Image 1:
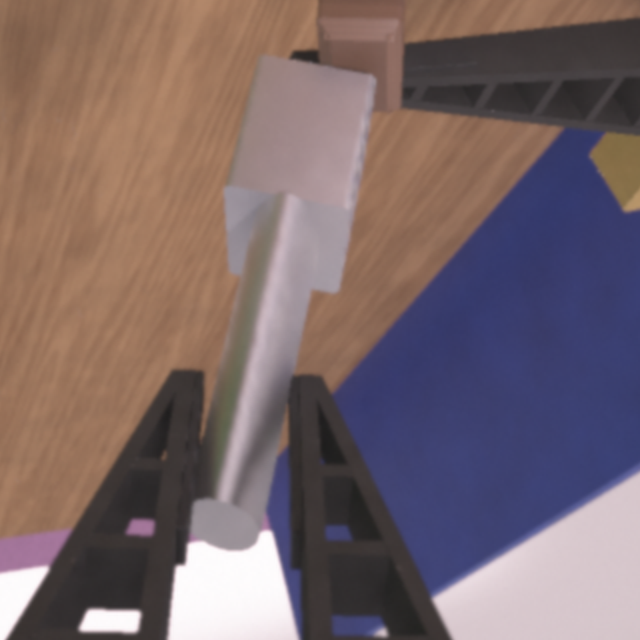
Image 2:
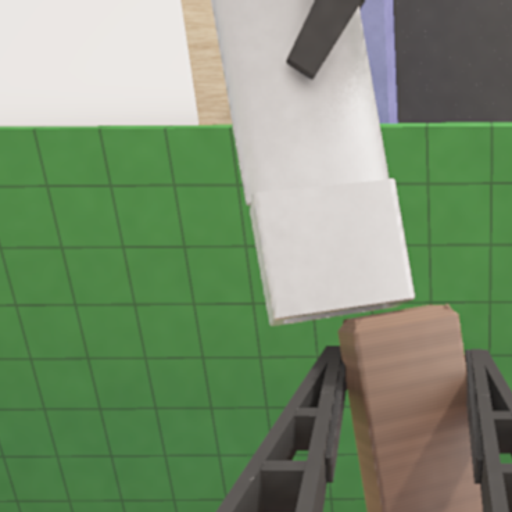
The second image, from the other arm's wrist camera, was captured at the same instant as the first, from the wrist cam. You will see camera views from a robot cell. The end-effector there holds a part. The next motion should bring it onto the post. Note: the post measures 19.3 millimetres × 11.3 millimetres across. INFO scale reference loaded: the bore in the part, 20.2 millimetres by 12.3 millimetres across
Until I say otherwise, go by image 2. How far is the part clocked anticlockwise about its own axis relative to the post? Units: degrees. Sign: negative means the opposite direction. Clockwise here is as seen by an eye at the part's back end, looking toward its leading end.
-6

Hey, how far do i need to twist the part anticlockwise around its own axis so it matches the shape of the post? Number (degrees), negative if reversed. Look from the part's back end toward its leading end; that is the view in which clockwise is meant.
6

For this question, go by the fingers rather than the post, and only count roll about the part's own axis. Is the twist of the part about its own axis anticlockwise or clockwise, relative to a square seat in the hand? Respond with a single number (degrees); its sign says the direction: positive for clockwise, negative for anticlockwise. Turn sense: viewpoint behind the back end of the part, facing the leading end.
-2

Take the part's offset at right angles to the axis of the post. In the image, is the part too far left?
Yes

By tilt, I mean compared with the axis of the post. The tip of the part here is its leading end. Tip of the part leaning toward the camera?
Yes

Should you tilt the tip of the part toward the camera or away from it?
away

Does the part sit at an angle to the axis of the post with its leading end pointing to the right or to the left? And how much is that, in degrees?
1° right

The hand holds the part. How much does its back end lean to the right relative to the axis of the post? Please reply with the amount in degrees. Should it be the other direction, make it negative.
-1

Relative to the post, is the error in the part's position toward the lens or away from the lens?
Away from the lens

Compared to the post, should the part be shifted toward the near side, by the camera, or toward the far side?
Toward the near side, 4.2 mm.
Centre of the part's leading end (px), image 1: [313, 117]
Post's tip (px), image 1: [360, 77]
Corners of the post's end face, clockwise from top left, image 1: [323, 35], [393, 37], [392, 115], [330, 114]
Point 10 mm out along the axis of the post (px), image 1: [355, 139]
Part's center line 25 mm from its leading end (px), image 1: [280, 268]
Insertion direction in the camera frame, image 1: [0.06, -0.92, 0.38]
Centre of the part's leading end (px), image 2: [340, 313]
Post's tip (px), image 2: [395, 311]
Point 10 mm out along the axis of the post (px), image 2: [387, 255]
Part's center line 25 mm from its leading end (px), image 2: [316, 175]
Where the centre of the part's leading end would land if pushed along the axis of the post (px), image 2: [341, 318]
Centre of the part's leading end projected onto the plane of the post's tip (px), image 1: [314, 111]
